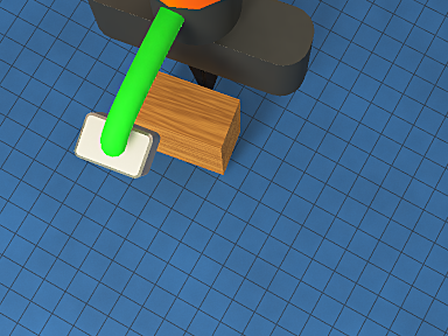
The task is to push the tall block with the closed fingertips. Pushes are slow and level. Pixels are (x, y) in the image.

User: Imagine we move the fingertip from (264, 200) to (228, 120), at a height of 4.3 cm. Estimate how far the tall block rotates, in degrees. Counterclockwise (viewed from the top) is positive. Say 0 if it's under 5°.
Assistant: 17
